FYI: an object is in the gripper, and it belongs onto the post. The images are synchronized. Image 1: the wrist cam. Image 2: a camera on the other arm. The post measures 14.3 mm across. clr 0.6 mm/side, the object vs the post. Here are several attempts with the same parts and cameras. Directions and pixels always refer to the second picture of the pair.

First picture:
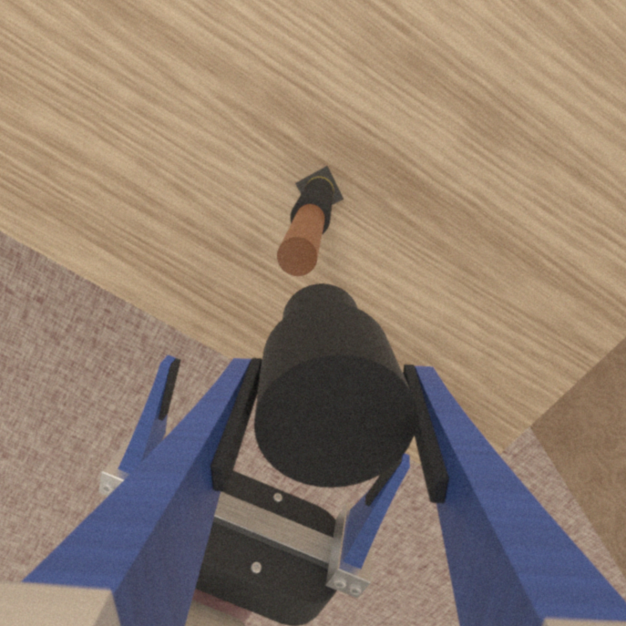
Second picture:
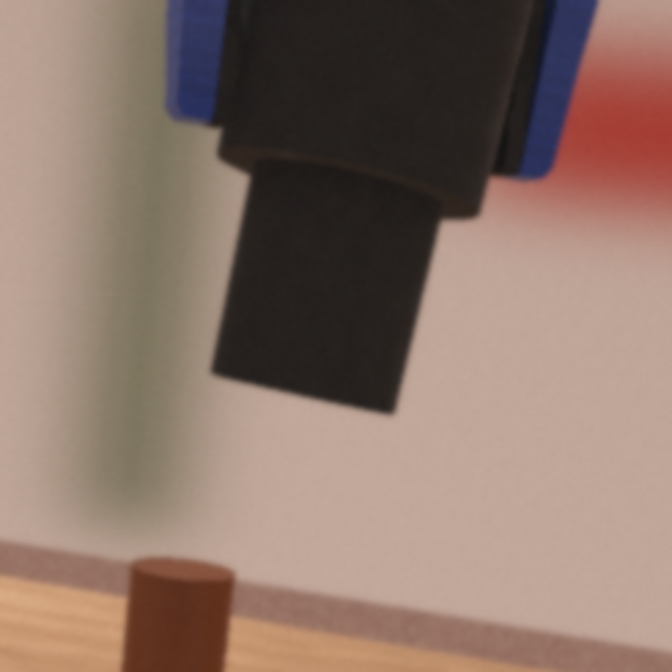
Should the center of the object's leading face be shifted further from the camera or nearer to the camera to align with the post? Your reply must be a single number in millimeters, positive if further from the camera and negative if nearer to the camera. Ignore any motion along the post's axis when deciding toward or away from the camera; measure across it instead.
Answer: 8.6
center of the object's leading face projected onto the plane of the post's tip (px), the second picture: (278, 592)

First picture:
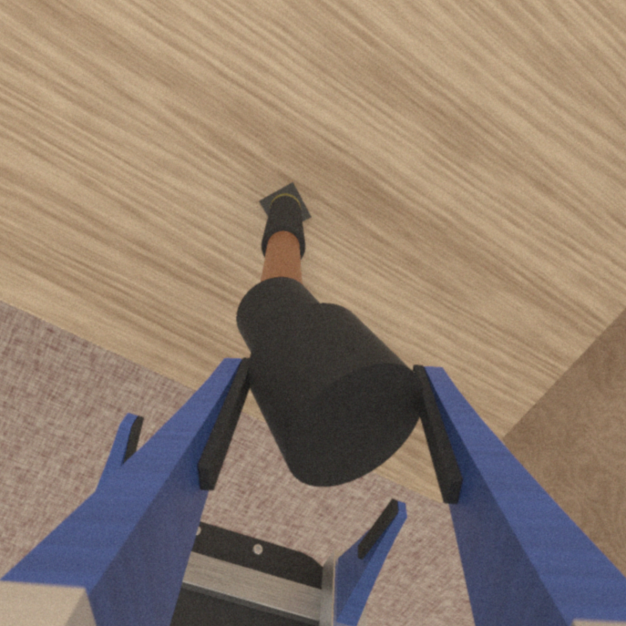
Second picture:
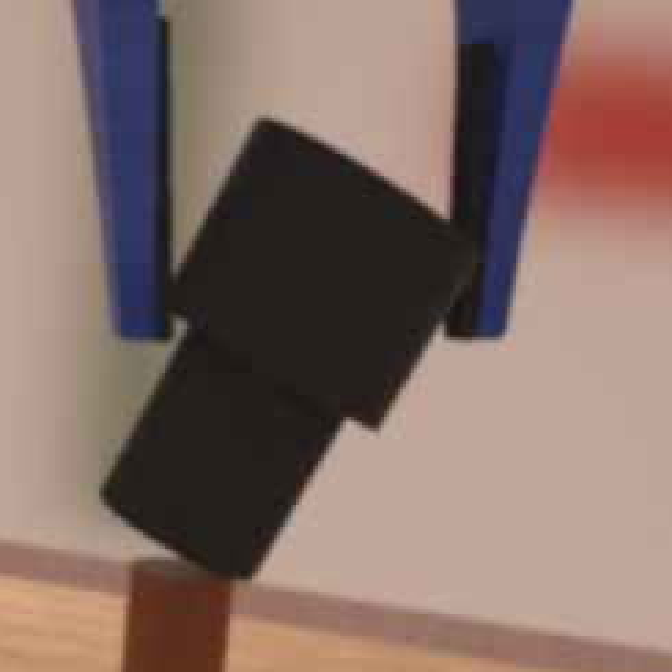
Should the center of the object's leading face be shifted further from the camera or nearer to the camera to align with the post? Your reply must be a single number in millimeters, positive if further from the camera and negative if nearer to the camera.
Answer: 1.5
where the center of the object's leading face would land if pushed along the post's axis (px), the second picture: (173, 569)

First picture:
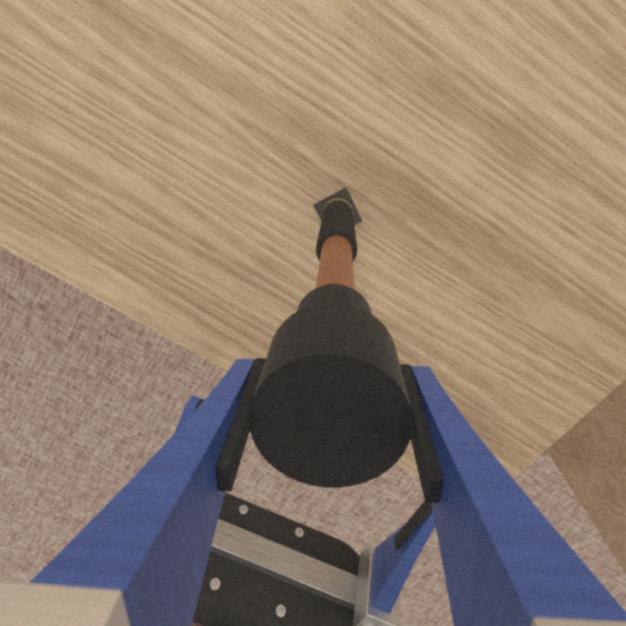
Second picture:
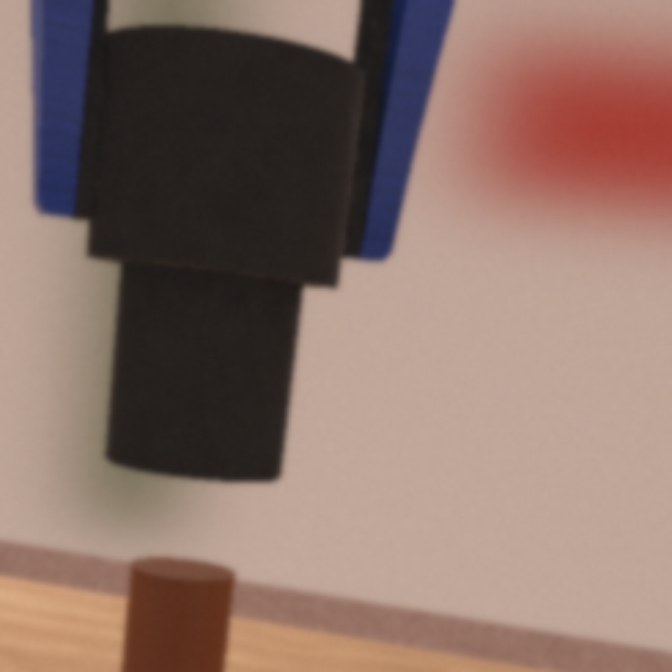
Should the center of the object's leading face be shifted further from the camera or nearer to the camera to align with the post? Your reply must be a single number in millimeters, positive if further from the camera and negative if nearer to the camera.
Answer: 0.0
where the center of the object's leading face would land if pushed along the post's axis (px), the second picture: (183, 568)

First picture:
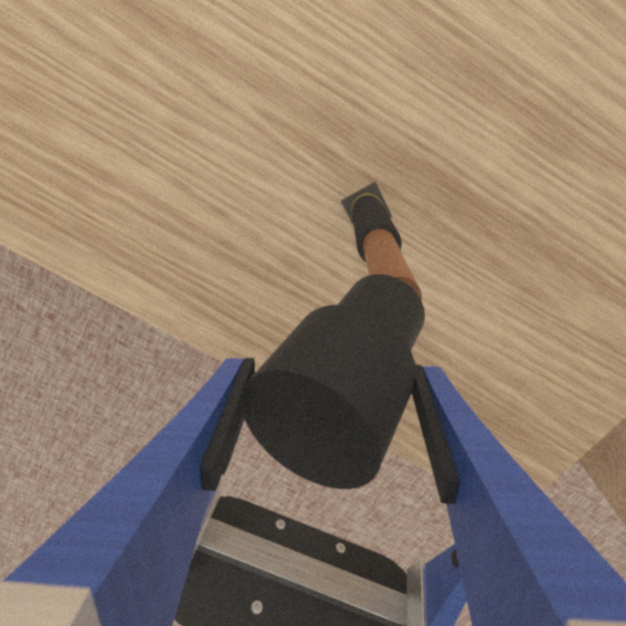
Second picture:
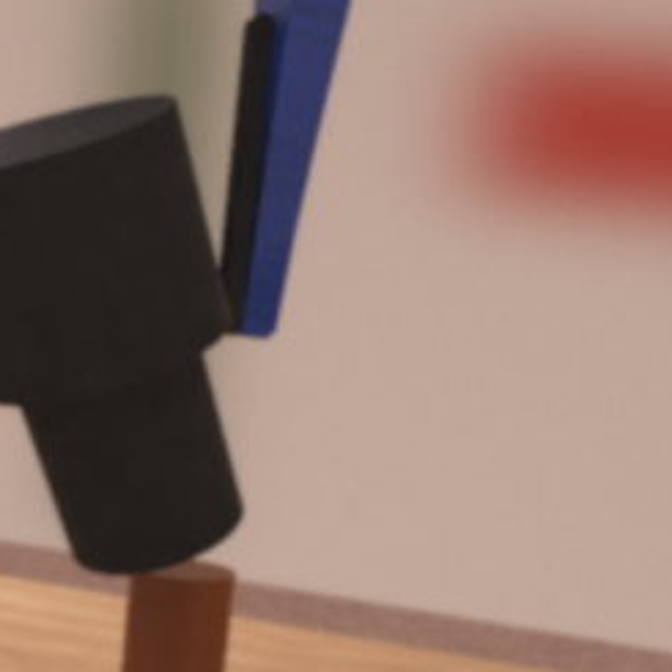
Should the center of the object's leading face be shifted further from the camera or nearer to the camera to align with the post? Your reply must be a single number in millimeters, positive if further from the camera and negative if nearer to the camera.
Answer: 2.4
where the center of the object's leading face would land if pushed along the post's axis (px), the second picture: (154, 569)

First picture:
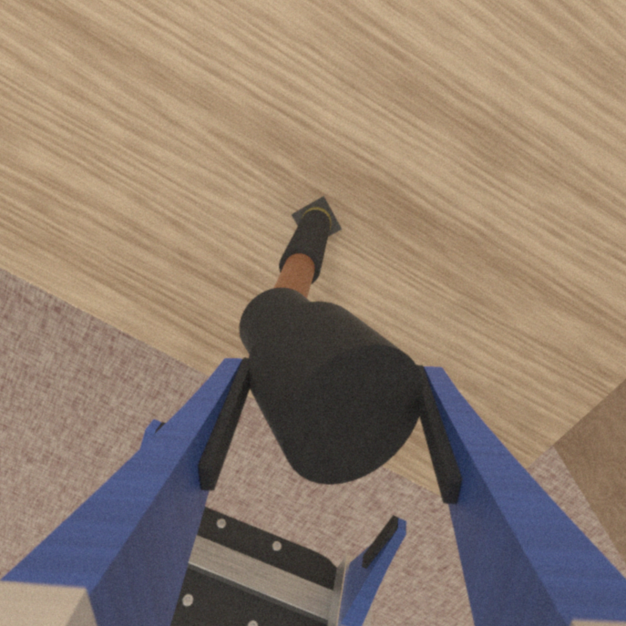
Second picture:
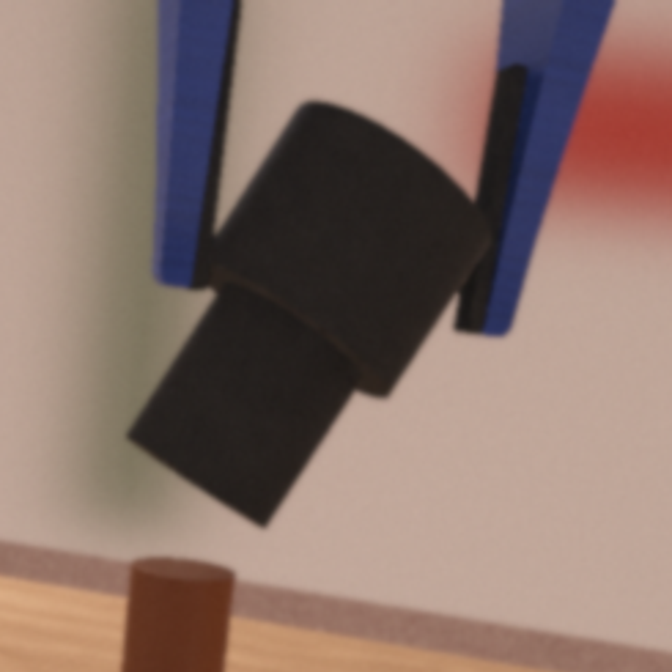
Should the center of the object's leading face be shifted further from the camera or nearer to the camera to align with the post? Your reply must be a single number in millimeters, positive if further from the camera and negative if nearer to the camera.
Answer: -8.8
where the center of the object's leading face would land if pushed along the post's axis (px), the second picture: (187, 556)

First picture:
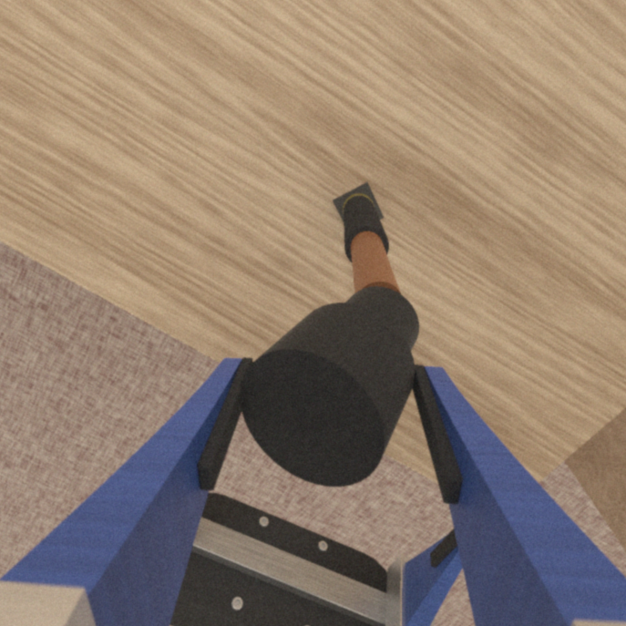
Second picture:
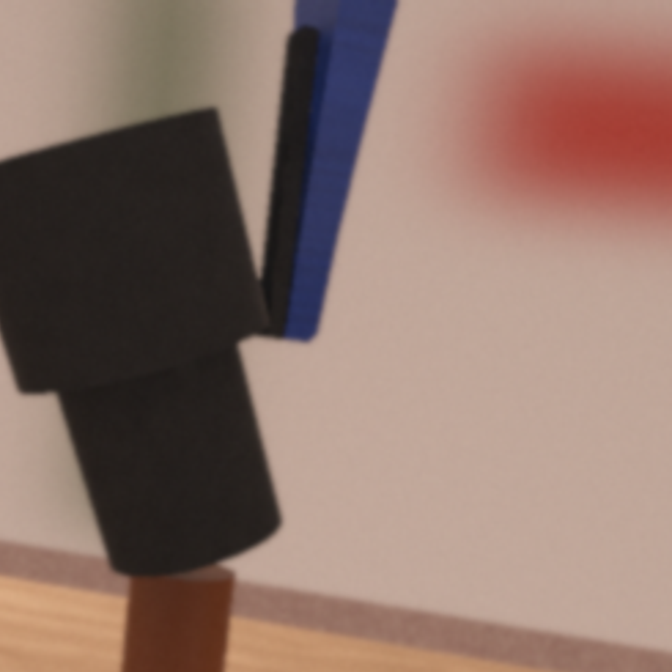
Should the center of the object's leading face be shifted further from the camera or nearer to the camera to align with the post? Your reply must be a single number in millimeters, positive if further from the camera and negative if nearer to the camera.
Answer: 4.3
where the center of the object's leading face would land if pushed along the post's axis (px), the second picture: (193, 576)
